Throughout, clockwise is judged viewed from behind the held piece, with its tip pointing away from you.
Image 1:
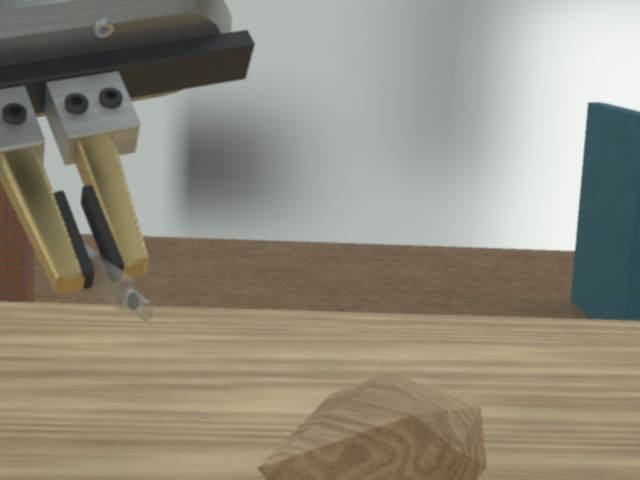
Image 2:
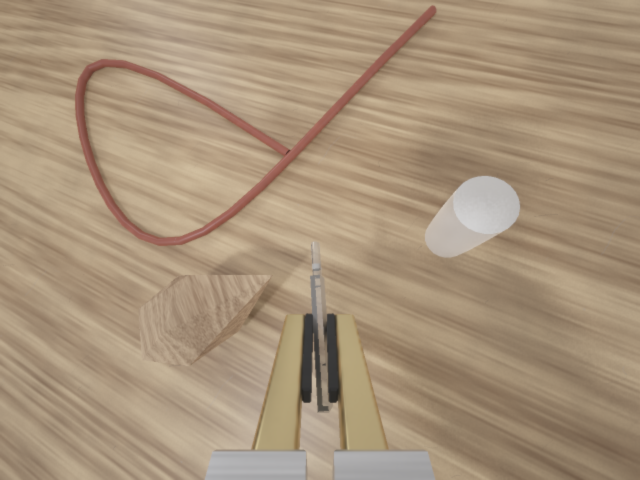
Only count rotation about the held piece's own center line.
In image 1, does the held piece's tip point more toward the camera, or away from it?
toward
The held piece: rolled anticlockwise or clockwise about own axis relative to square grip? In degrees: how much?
anticlockwise, 13°
